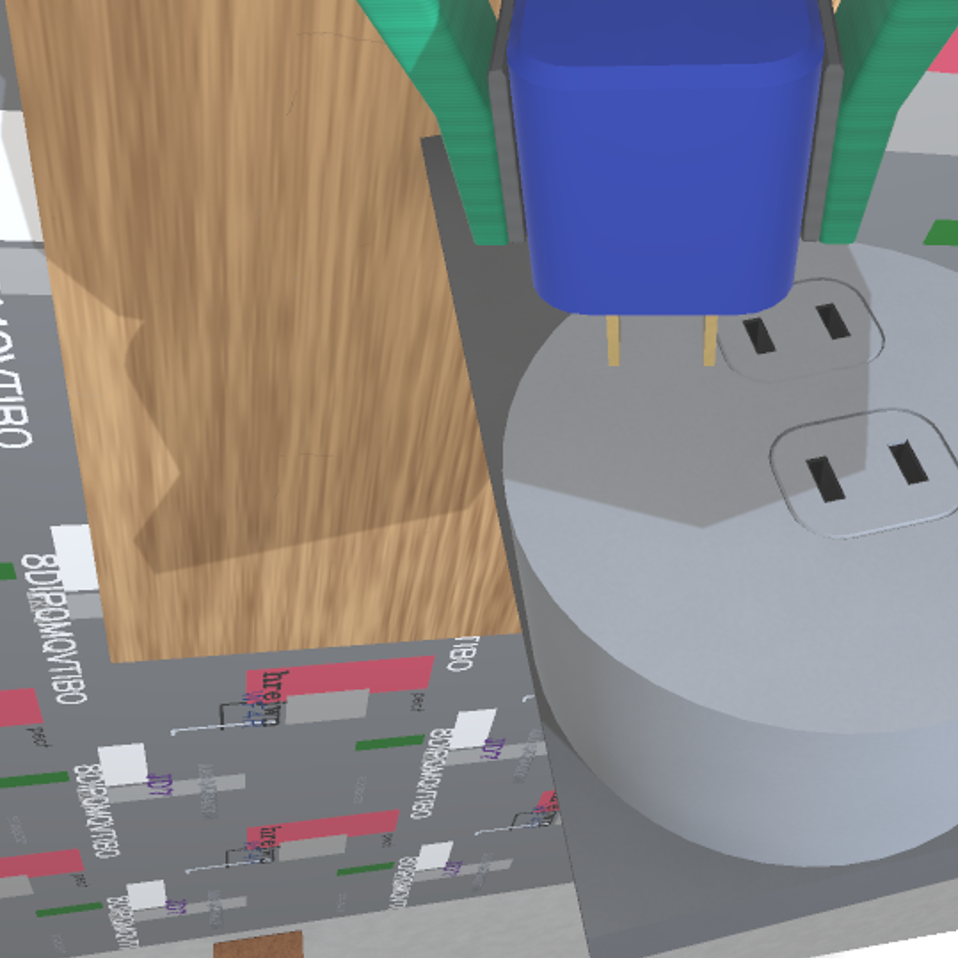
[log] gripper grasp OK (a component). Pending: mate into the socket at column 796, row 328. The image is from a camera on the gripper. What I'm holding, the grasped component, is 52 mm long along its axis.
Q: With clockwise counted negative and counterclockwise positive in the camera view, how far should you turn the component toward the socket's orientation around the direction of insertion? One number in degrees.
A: +15°

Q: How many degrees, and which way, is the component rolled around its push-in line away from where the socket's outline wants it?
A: 15° clockwise.

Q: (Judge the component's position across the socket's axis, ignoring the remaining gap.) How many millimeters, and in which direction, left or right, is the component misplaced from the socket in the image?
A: 20 mm, left

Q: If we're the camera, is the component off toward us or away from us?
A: toward us

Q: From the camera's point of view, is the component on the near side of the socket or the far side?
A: The near side.

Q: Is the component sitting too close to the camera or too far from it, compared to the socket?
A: Too close
